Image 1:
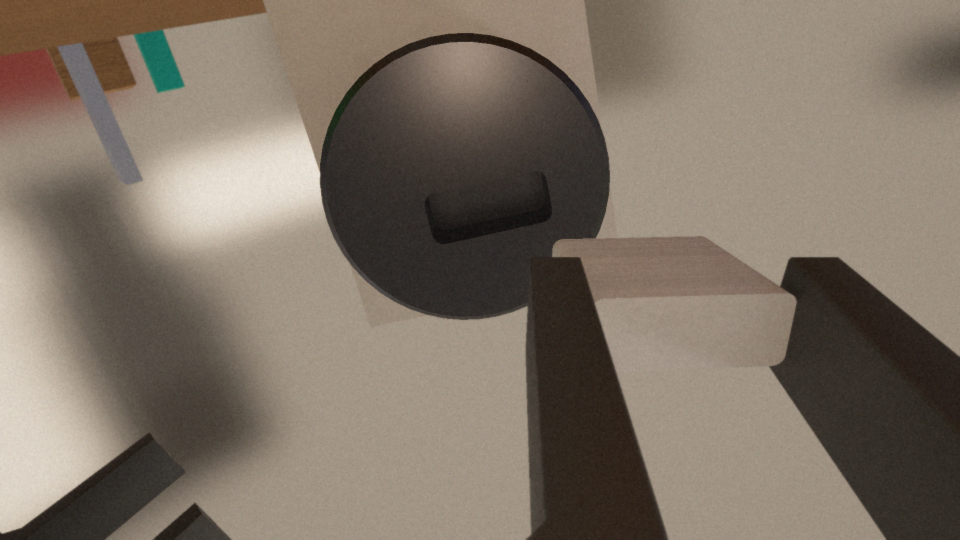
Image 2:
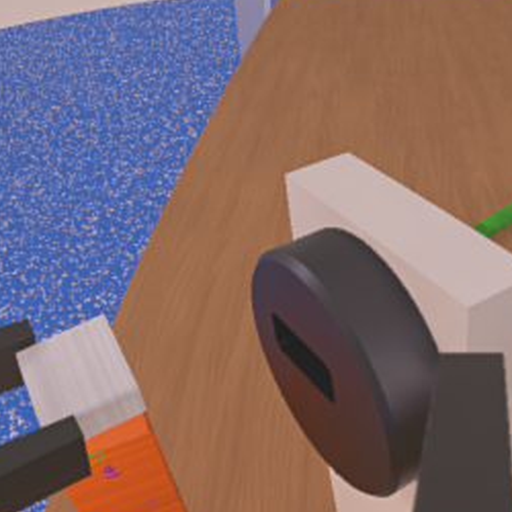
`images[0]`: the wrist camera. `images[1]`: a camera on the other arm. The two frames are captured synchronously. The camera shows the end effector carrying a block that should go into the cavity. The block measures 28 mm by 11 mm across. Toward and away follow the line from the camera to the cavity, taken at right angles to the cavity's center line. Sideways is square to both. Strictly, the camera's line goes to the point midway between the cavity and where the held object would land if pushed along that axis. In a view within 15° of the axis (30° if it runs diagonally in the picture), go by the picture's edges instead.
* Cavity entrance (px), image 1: [488, 208]
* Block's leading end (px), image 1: [629, 267]
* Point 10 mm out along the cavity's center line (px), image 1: [490, 219]
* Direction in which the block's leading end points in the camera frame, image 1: [-0.07, -0.35, 0.93]
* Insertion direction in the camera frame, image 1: [-0.02, -0.36, 0.93]
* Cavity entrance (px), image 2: [302, 356]
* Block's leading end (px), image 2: [124, 361]
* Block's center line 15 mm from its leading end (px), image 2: [72, 385]
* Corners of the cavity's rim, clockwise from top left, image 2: [270, 308], [330, 369], [336, 408], [277, 346]
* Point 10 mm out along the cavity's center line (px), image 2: [268, 373]
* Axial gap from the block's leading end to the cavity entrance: 40.1 mm
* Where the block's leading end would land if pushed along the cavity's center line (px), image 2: [257, 298]
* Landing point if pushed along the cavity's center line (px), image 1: [584, 208]
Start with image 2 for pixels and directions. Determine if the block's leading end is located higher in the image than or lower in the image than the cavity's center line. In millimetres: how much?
18.9 mm higher
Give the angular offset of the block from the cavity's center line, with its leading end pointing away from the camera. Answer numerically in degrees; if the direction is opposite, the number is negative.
-2
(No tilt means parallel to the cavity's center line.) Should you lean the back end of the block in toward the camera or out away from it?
toward
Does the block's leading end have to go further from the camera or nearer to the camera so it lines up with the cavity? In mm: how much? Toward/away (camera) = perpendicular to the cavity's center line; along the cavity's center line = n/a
13.8 mm nearer
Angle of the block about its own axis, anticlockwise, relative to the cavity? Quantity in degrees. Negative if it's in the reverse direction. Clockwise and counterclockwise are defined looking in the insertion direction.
-13
